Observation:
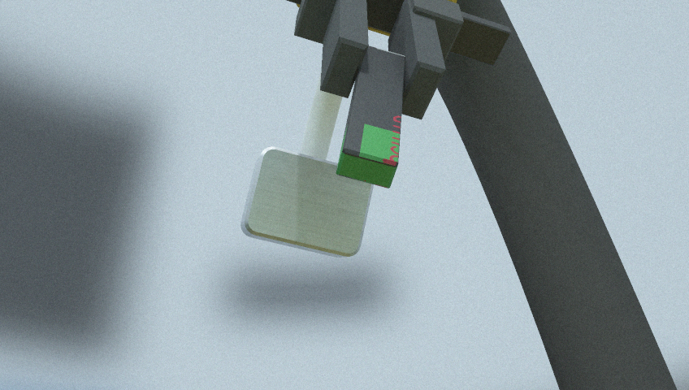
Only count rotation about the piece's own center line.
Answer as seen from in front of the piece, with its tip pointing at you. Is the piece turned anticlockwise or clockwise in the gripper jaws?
Anticlockwise
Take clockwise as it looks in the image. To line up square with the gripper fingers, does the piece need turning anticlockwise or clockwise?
Clockwise
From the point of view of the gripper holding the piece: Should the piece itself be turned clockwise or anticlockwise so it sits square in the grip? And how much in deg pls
Anticlockwise, 4 degrees
